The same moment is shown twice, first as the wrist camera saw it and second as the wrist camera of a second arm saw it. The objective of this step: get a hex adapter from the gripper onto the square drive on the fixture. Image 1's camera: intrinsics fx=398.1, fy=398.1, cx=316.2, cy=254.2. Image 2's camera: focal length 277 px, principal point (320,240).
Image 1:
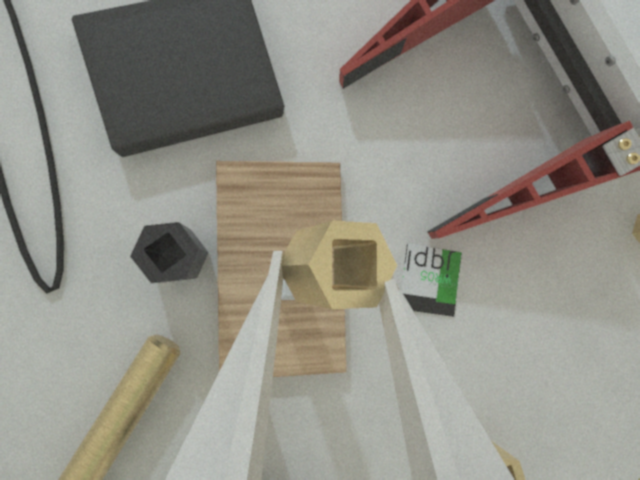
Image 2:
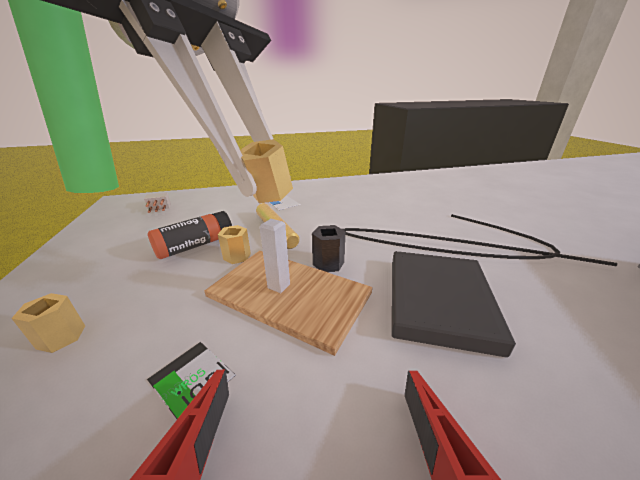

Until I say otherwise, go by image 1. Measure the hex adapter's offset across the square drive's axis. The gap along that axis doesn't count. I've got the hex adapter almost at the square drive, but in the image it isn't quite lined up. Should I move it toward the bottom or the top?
bottom
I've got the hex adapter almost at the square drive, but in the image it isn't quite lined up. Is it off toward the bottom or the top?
top
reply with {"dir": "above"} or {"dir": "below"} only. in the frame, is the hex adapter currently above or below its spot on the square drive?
{"dir": "above"}
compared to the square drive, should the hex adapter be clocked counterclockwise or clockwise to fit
counterclockwise
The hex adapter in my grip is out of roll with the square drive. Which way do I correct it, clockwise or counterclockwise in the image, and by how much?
Counterclockwise, by 2°.
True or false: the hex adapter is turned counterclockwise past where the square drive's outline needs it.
False
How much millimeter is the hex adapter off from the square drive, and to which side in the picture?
3.4 mm to the right
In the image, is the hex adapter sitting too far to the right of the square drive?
Yes
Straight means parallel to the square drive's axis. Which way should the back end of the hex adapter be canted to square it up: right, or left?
It should be canted left.
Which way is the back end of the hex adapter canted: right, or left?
It's canted right.
